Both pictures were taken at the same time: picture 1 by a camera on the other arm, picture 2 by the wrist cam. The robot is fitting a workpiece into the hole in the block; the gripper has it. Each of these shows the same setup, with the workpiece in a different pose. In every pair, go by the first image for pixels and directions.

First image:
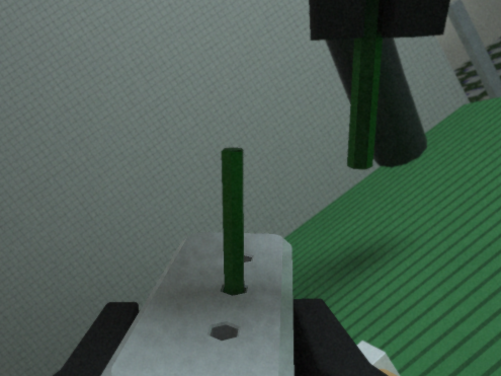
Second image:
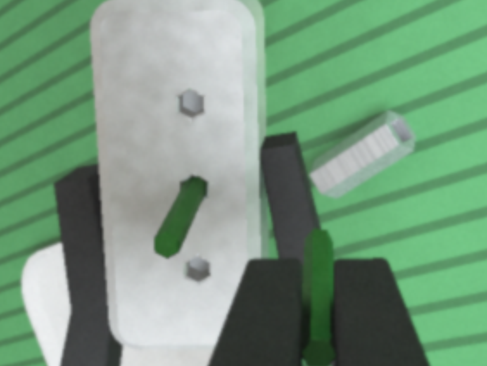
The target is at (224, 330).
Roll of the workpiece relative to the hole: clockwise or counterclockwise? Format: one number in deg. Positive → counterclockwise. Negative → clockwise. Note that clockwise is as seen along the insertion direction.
+24
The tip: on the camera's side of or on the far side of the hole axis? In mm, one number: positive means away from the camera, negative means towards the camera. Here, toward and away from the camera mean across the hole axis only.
+15.5
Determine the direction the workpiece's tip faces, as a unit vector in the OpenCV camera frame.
[0.03, 0.94, 0.33]

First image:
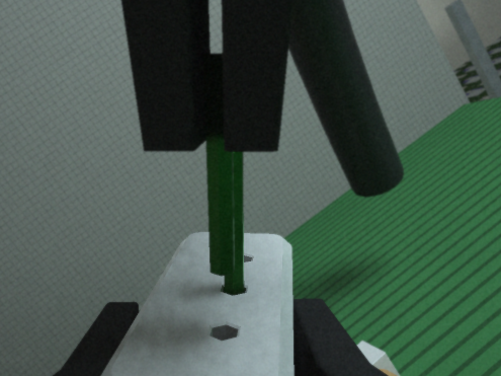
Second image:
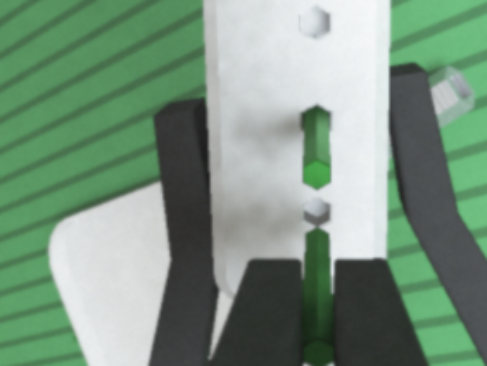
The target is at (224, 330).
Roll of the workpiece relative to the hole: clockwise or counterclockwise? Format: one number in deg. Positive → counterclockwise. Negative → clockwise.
0
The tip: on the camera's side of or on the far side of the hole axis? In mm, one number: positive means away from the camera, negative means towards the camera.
0.0
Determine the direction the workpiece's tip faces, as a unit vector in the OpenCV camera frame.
[0.02, 0.95, 0.31]

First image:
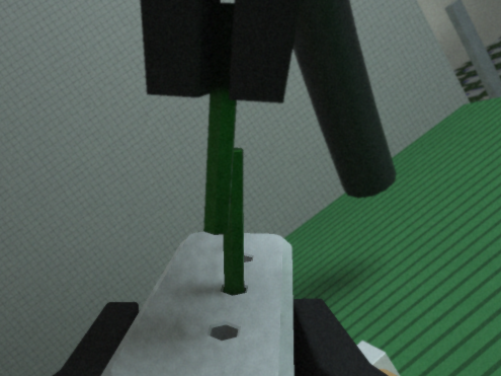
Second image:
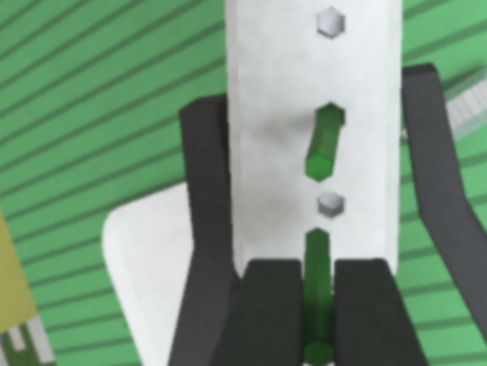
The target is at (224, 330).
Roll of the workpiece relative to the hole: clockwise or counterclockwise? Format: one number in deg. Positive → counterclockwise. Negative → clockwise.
0
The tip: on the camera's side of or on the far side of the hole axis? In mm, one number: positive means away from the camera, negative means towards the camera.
+1.2
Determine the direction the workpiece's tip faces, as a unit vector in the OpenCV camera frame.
[-0.05, 0.95, 0.32]

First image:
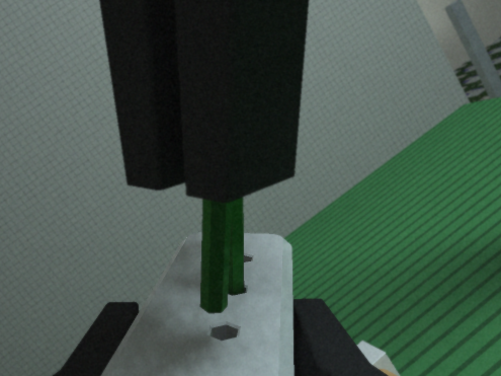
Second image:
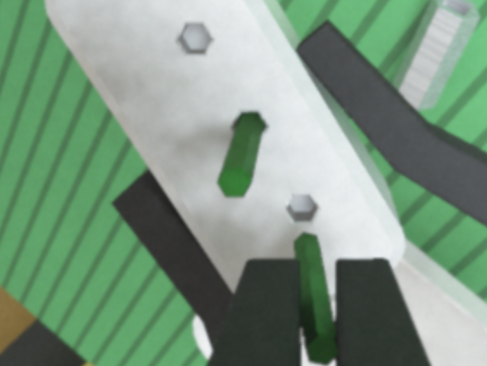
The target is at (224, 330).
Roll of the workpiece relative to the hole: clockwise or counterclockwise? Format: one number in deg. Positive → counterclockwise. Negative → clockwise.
-16
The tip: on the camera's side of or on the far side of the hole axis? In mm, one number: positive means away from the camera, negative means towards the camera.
-3.0
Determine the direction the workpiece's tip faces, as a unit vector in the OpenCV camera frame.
[-0.03, 0.95, 0.32]
